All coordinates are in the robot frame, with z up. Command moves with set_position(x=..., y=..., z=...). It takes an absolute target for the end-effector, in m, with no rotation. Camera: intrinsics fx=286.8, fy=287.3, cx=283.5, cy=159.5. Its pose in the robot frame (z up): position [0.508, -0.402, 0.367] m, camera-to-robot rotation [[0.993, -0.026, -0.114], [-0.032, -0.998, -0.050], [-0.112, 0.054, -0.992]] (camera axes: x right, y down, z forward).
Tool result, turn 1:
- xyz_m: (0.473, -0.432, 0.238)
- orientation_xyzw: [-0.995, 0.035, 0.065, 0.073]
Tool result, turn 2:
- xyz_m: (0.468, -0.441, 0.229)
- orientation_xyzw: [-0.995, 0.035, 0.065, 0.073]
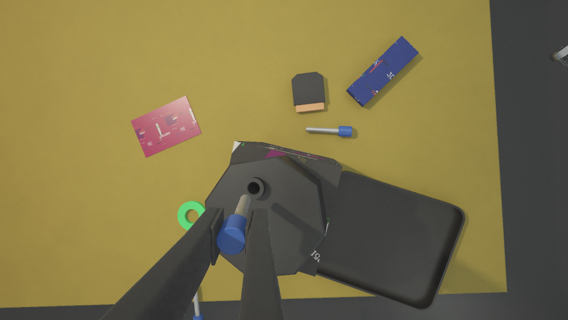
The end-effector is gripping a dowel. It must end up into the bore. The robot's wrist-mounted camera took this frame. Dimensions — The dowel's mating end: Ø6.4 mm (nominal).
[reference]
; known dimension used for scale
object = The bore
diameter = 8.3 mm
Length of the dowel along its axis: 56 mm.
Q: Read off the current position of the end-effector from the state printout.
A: (0.468, -0.441, 0.229)
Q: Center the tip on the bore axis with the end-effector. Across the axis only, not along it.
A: set_position(x=0.469, y=-0.436, z=0.229)
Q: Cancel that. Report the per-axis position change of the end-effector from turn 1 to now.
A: (-0.005, -0.009, -0.009)
